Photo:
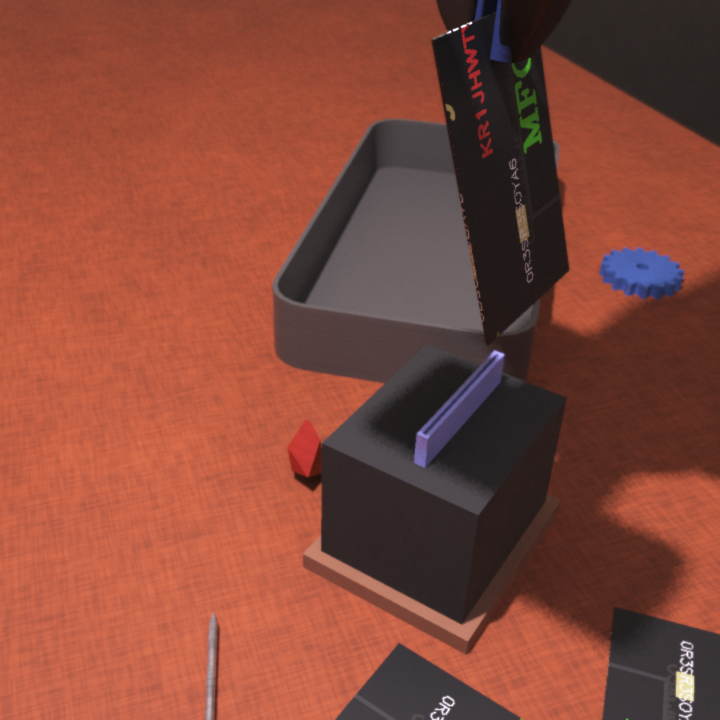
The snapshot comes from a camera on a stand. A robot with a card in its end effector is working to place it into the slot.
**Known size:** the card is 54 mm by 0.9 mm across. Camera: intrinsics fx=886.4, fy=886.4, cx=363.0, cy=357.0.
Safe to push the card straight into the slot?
No. Swing the card's back end 16.0° right and 6.7° towards the camera, pivoting on its lower end. Turn it 3.2° counterclockwise, as seen from its back end. Move the card 17.6 mm left and 6.4 mm away from the camera. Then guide it straight in.
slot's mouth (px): (463, 391)
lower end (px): (530, 305)
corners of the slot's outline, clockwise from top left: (494, 355), (498, 356), (427, 432), (424, 431)
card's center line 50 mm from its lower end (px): (506, 147)
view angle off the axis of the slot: 52.8°
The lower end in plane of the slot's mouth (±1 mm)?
no
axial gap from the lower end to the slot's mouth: 41.5 mm
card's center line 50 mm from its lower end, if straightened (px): (556, 152)
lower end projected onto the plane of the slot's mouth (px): (513, 410)
